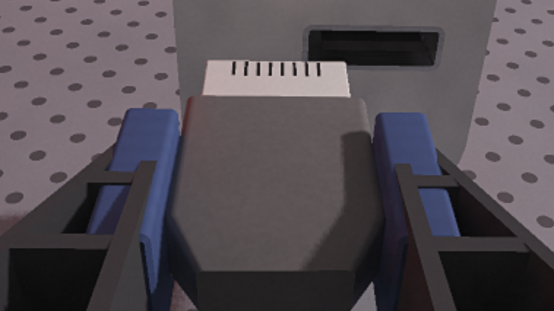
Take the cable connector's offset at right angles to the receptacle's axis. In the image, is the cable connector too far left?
Yes

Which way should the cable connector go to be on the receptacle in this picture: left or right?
right

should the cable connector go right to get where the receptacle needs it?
yes

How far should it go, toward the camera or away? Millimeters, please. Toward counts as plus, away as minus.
-2.6 mm

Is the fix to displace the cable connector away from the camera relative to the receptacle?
Yes
